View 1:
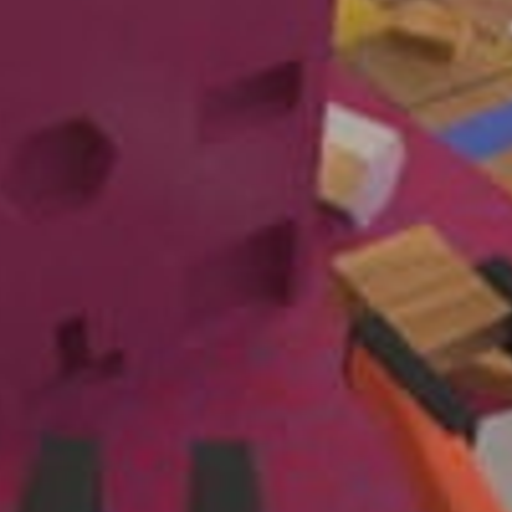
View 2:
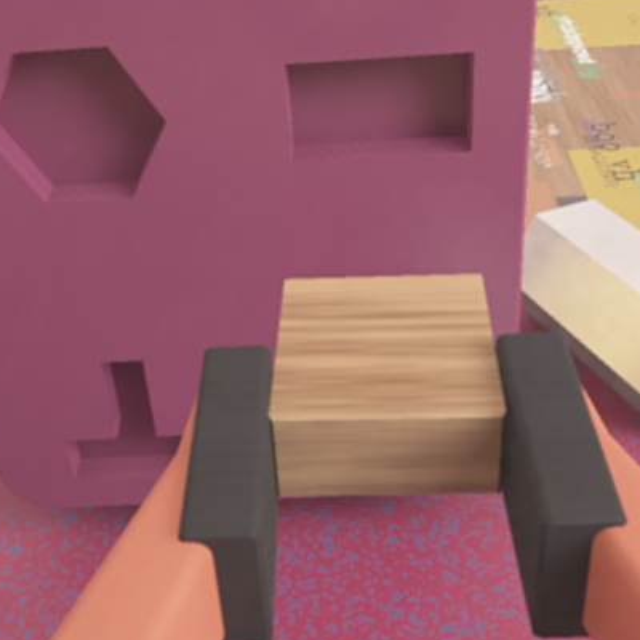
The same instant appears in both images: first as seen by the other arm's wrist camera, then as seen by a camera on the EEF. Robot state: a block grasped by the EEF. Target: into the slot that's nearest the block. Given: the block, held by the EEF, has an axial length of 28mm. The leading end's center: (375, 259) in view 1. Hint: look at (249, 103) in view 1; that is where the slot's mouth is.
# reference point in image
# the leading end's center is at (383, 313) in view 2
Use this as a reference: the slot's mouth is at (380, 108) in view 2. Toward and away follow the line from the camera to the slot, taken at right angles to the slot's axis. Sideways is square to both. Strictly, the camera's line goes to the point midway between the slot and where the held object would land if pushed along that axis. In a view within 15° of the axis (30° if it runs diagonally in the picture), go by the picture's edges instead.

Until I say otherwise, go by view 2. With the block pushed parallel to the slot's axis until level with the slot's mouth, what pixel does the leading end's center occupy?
(365, 142)
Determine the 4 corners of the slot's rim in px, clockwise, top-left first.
(284, 64), (474, 51), (472, 151), (292, 162)
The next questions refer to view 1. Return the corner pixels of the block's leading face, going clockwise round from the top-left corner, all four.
(332, 260), (422, 223), (416, 258), (327, 295)
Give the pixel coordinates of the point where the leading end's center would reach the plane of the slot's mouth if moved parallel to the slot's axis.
(240, 125)
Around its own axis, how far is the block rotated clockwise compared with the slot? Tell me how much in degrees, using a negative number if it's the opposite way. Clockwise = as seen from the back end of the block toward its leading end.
0
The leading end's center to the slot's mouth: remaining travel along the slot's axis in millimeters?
52.7 mm
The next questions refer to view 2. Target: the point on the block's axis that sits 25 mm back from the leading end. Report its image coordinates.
(386, 438)
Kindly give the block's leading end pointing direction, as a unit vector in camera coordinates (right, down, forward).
[0.05, -0.57, 0.82]
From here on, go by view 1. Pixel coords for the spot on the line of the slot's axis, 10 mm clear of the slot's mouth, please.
(273, 126)
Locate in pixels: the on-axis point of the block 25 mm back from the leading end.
(450, 339)
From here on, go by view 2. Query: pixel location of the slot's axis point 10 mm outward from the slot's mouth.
(383, 133)
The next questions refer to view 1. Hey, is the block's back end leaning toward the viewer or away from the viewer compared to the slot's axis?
toward
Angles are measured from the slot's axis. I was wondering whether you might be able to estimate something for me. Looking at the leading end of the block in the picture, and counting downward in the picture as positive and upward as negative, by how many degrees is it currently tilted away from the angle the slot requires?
-2°
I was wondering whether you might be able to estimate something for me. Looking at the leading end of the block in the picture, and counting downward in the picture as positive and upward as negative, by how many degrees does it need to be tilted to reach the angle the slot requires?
+2°
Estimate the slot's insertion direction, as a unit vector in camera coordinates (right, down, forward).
[-0.53, -0.53, 0.66]
